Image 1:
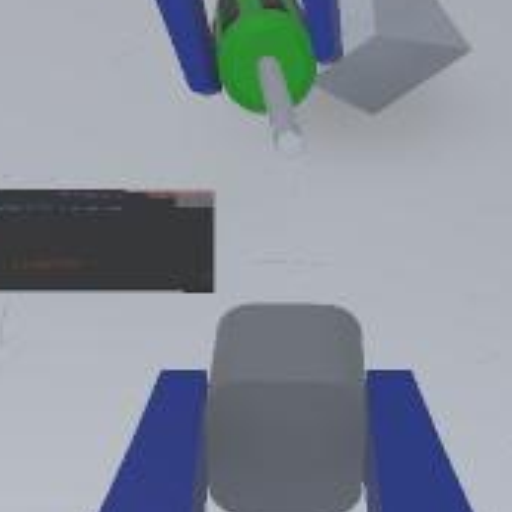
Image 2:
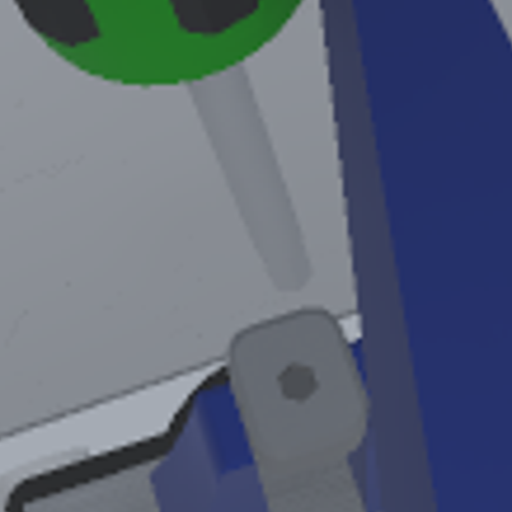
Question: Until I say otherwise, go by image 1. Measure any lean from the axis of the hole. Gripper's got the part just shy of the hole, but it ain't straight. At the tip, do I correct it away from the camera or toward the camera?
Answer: Away

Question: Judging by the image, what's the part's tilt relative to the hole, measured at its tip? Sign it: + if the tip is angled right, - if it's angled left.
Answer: 5.2°

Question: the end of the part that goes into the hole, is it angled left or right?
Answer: right

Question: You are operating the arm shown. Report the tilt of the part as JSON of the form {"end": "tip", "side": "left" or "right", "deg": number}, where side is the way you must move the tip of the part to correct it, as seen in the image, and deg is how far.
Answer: {"end": "tip", "side": "left", "deg": 5.2}

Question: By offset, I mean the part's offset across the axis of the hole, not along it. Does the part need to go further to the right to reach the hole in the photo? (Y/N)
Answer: Y
